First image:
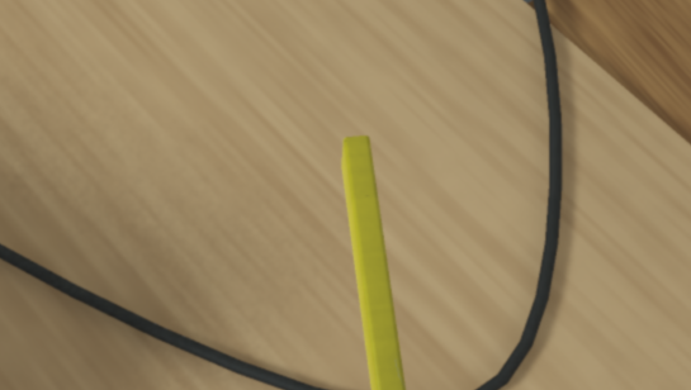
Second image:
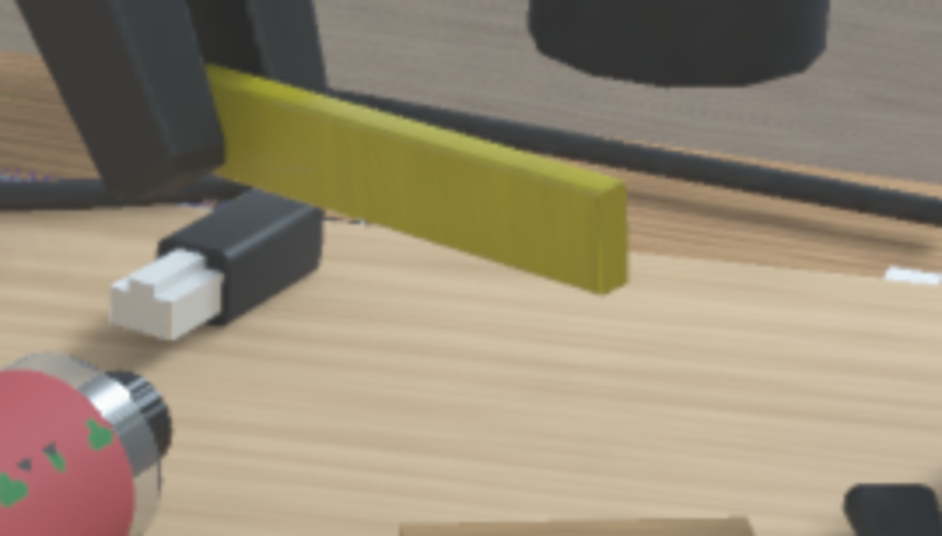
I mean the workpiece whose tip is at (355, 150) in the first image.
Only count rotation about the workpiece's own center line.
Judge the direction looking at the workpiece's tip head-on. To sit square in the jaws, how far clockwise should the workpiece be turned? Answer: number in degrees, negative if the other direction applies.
5
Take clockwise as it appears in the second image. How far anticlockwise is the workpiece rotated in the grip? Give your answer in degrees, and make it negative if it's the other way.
5
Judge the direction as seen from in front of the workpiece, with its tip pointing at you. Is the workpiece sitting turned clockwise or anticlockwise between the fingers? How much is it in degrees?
5° anticlockwise
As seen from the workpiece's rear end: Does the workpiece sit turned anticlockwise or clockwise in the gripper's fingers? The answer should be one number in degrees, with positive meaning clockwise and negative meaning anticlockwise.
5
